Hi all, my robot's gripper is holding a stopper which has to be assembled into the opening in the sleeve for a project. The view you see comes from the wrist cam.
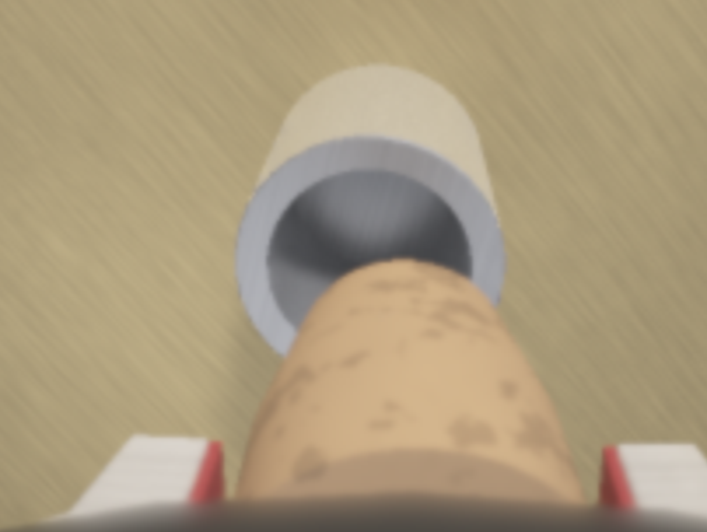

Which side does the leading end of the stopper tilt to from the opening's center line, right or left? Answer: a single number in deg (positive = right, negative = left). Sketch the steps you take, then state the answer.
Leading end at (402, 355)
20 mm back along its center line: (406, 459)
If it were straight, that would be at (401, 446)
The difference has a component of 5.3 px right
At about 10.4 px/mm, that's 5.3 / 10.4 = 0.5 mm
Its tail end leans asin(0.5 / 20) = 1° that way, so its leading end points left
=> -1
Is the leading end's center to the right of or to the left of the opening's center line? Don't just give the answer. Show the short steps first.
Leading end at (402, 355), opening at (369, 268)
Gap along the axis ≈ 42.6 mm
Pushed straight in, it lands at (403, 229)
Its miss has a component of 32.6 px right
Scale that way ≈ 6.72 px/mm
Offset = 32.6 / 6.72 = 4.9 mm
=> right
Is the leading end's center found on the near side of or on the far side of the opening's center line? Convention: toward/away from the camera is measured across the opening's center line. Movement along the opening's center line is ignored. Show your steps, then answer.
Leading end at (402, 355), opening at (369, 268)
Gap along the axis ≈ 42.6 mm
Pushed straight in, it lands at (403, 229)
Its miss has a component of 39.9 px to the near side
Scale that way ≈ 6.29 px/mm
Offset = 39.9 / 6.29 = 6.3 mm
=> near side
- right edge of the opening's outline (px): (471, 273)
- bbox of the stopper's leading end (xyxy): [298, 261, 506, 441]
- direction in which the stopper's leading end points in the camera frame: [-0.03, -0.38, 0.92]
